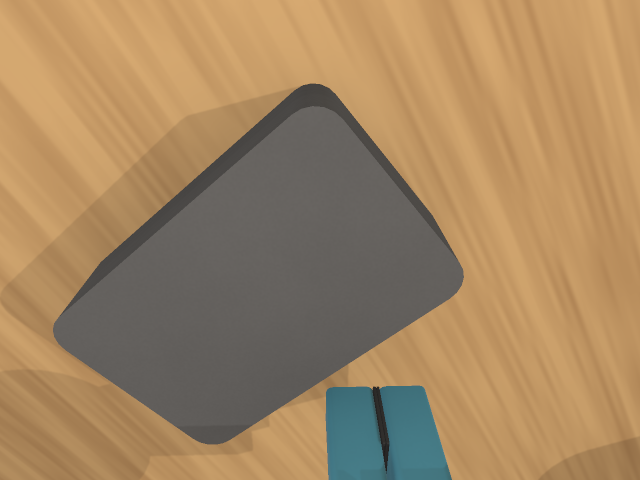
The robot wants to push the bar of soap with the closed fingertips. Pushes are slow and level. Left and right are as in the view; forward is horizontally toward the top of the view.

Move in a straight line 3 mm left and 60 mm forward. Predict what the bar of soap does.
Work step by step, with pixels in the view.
The push goes from [374, 404] to [376, 228].
In the view, it goes mostly up.
The center of mass is at [259, 278]. Projected to the push's height, it's at [257, 291].
The push's line passes right of the center of mass.
Pushing up, right of the center of mass, turns it counterclockwise.
Answer: It slides, and turns counterclockwise by about 35° (seen from above).
